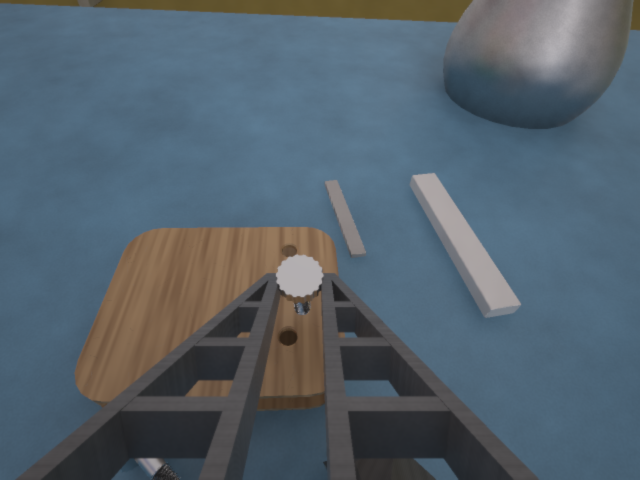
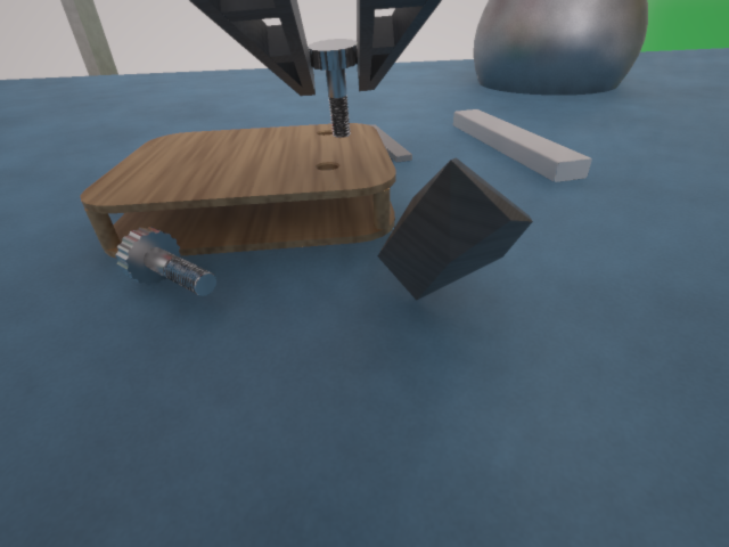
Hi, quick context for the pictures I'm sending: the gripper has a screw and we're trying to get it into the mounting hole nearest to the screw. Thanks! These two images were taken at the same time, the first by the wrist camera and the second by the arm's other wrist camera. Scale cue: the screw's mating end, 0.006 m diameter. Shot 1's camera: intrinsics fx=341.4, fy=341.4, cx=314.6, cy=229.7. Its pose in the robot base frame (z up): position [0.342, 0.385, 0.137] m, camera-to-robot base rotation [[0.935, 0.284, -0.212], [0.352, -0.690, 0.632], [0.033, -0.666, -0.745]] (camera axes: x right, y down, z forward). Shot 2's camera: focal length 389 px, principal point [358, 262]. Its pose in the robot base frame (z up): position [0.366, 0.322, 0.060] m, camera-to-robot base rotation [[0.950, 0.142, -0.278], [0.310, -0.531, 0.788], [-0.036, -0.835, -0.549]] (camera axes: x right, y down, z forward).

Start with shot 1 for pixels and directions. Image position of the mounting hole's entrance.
[288, 336]
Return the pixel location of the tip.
[302, 307]
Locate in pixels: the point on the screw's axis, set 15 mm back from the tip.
[300, 290]
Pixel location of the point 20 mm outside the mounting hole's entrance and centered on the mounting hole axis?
[286, 309]
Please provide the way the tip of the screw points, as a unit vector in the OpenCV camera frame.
[0.00, 0.56, 0.83]
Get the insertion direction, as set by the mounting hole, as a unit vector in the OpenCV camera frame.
[-0.03, 0.67, 0.75]
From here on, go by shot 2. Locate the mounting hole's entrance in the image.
[327, 166]
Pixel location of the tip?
[341, 134]
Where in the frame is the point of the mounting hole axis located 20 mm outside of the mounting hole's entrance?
[322, 99]
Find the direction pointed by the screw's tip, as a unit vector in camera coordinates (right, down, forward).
[0.06, 0.76, 0.65]
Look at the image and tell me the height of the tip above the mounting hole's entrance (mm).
7.7
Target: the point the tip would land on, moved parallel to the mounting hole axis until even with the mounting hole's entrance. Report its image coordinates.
[342, 157]
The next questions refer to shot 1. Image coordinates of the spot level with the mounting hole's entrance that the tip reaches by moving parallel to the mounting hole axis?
[302, 317]
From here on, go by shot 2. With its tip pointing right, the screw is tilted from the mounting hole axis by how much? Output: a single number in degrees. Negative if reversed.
2
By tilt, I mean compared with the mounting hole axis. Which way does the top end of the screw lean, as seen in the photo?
Left
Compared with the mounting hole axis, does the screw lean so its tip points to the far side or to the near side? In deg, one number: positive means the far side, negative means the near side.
7
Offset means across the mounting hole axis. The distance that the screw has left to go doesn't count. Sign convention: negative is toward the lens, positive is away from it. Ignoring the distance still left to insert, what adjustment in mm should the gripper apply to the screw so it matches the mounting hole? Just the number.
-7.3
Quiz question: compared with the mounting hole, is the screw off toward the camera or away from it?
Away from it
